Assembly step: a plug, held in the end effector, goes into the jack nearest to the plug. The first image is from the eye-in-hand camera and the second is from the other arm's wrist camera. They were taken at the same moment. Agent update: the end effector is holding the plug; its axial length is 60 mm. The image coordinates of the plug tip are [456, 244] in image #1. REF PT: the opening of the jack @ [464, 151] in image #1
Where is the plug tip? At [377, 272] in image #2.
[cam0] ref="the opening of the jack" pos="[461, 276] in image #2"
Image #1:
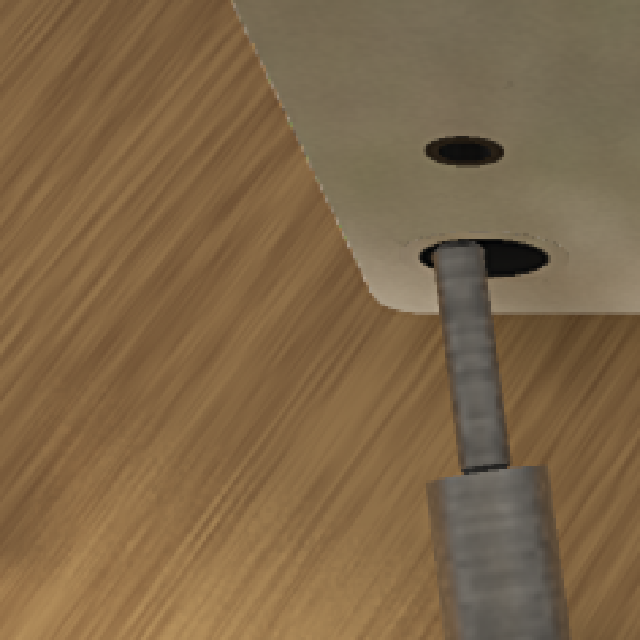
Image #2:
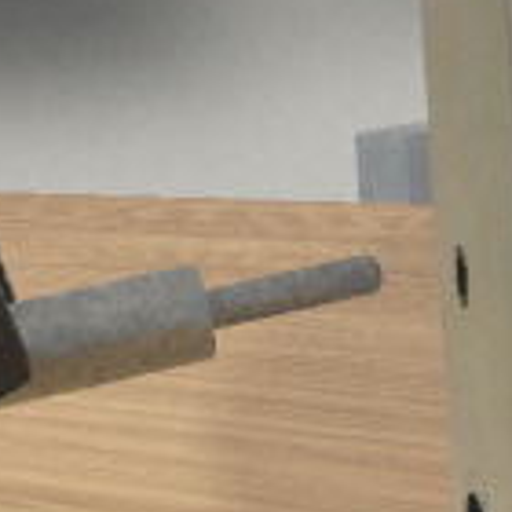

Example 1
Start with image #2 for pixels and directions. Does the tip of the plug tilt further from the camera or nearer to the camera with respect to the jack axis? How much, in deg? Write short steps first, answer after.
If it were straight, the plug would be seen about 81° from end-on
It's seen about 74° from end-on
Its rear end leans 81 - 74 = 7° nearer to the camera, so its tip points further from the camera
So: 7° further
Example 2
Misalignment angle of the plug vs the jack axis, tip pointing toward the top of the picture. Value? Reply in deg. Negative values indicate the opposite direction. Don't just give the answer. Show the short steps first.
Tip at [377, 272]
30 mm back along its center line: [79, 338]
If it were straight, that would be at [71, 299]
The difference has a component of 40.1 px toward the bottom of the picture
At about 10.49 px/mm, that's 40.1 / 10.49 = 3.8 mm
Its rear end leans asin(3.8 / 30) = 7° that way, so its tip points toward the top of the picture
So: +7
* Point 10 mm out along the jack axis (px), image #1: [462, 270]
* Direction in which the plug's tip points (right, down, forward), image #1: [-0.14, -0.98, 0.17]
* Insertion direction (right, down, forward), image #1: [0.00, -0.96, 0.28]
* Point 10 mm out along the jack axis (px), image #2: [361, 285]
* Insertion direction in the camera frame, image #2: [0.99, -0.08, 0.12]
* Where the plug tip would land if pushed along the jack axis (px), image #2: [460, 264]
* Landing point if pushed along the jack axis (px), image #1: [459, 146]
